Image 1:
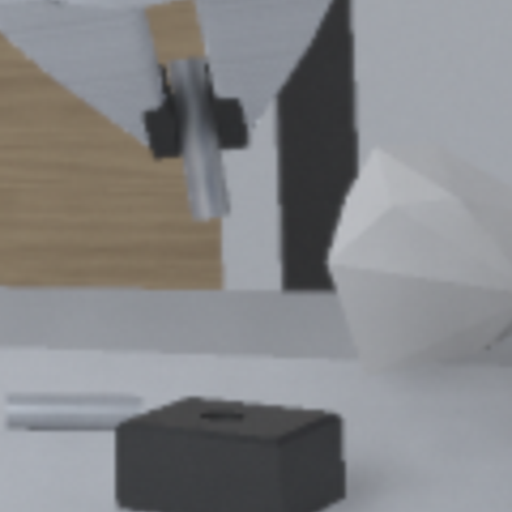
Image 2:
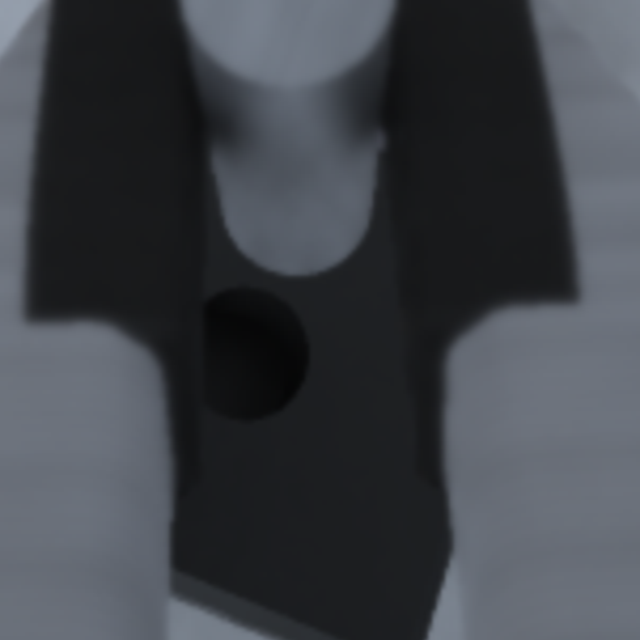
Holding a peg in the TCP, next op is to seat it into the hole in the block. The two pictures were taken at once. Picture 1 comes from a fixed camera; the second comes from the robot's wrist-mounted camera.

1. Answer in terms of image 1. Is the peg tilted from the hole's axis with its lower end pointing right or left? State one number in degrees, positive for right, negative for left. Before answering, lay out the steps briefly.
Lower end at [211, 217]
30 mm back along its center line: [186, 64]
If it were straight, that would be at [206, 63]
The difference has a component of 19.9 px left
At about 5.09 px/mm, that's 19.9 / 5.09 = 3.9 mm
Its top leans asin(3.9 / 30) = 7° that way, so its lower end points right
=> +7
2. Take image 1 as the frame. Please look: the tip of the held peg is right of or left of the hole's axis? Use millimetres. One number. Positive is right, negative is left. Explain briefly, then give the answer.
Lower end at [211, 217], hole at [222, 416]
Gap along the axis ≈ 37.0 mm
Pushed straight in, it lands at [218, 413]
Its miss has a component of 4.6 px left
Scale that way ≈ 5.27 px/mm
Offset = 4.6 / 5.27 = 0.9 mm
=> -0.9
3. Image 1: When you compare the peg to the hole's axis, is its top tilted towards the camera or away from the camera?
Away
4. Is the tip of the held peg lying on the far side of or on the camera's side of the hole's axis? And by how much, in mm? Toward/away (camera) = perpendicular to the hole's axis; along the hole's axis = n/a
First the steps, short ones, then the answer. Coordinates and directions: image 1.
Lower end at [211, 217], hole at [222, 416]
Gap along the axis ≈ 37.0 mm
Pushed straight in, it lands at [218, 413]
Its miss has a component of 3.1 px away from the camera
Scale that way ≈ 0.98 px/mm
Offset = 3.1 / 0.98 = 3.2 mm
=> 3.2 mm to the far side
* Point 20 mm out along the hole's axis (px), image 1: [219, 308]
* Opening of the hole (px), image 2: [245, 352]
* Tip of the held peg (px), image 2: [296, 198]
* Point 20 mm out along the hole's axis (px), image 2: [279, 310]
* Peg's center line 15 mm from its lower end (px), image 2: [293, 112]
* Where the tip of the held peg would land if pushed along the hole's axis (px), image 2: [230, 305]
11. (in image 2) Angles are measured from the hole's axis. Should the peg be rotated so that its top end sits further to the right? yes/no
yes
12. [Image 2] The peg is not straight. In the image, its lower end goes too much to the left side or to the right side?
right
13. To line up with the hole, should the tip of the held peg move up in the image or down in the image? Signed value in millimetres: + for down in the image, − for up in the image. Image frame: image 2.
+3.1
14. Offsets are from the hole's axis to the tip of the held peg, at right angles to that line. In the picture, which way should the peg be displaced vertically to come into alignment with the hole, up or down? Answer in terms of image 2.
Down
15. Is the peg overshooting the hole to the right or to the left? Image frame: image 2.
left
